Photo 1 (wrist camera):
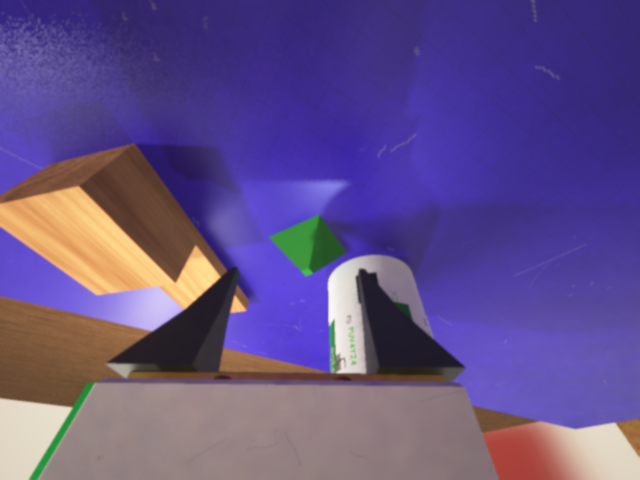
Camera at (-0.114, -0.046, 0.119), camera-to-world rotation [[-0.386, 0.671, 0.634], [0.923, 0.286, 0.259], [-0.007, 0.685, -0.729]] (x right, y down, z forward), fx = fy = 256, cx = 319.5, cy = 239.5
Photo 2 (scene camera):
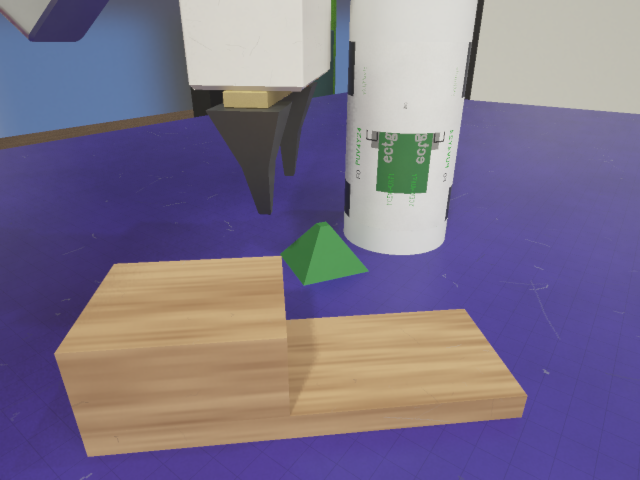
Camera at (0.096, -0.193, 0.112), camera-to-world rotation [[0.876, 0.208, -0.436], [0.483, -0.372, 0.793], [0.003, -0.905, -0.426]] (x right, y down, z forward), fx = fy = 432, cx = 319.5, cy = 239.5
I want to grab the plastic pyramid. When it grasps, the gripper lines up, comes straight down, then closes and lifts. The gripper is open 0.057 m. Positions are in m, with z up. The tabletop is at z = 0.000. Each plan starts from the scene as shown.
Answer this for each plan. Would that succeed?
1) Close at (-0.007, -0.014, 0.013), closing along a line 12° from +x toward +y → No
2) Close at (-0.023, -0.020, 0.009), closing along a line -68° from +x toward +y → No
